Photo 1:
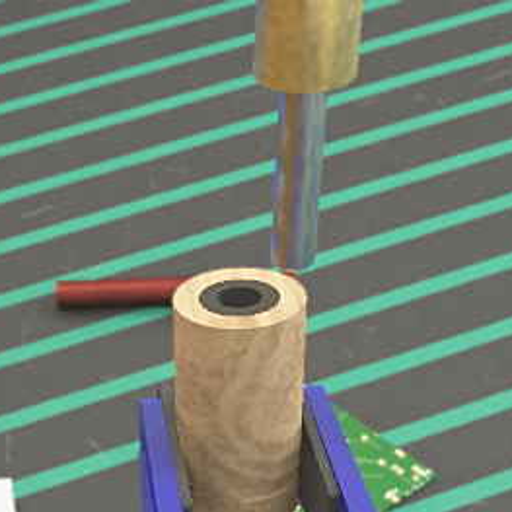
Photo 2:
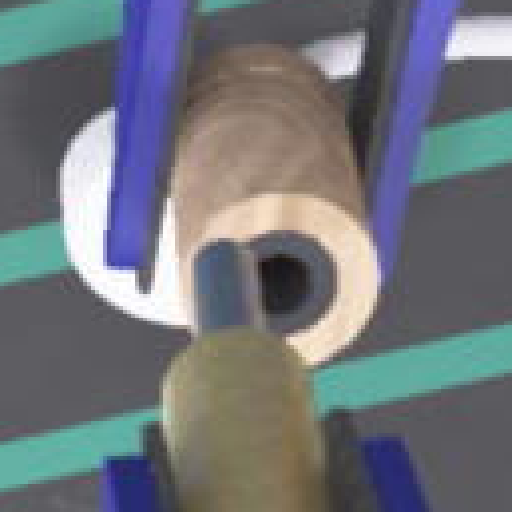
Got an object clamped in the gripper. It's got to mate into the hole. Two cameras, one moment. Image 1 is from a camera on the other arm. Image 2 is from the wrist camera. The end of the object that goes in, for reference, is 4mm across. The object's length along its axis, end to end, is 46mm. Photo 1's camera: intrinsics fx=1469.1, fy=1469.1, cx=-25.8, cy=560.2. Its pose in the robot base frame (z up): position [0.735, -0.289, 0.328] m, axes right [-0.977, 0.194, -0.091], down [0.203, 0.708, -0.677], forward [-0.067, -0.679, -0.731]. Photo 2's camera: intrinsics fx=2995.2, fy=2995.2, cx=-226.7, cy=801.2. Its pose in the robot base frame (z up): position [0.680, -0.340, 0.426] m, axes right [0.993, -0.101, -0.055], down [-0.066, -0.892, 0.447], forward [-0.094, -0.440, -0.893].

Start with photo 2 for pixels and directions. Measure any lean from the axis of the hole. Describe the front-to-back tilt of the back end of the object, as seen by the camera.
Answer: Leaning toward the camera
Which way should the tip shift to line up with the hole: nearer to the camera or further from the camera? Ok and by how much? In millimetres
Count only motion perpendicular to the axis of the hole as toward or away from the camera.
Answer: further, 4 mm
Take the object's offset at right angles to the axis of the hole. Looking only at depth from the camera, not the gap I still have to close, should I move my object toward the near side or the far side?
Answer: Toward the far side.
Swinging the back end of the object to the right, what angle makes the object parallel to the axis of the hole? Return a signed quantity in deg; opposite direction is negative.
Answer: 0
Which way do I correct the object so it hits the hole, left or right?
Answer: right
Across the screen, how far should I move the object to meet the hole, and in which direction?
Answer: 3 mm to the right
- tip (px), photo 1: (292, 265)
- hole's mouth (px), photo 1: (239, 297)
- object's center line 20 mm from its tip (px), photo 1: (306, 49)
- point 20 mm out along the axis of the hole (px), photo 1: (241, 91)
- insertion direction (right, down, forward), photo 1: [0.10, 0.80, 0.60]
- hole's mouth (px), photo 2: (278, 284)
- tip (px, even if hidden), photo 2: (223, 264)
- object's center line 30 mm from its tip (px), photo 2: (249, 496)
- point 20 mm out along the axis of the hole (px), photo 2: (304, 443)
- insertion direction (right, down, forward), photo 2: [0.06, -0.60, 0.80]
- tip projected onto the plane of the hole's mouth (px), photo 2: (218, 231)
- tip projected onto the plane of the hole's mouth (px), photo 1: (290, 309)
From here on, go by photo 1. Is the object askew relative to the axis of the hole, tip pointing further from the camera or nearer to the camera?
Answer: further
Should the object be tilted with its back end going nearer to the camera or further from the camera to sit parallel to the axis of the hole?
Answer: further
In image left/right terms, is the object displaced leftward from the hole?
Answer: No
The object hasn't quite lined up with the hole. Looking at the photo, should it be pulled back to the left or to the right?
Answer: It should be pulled back to the left.
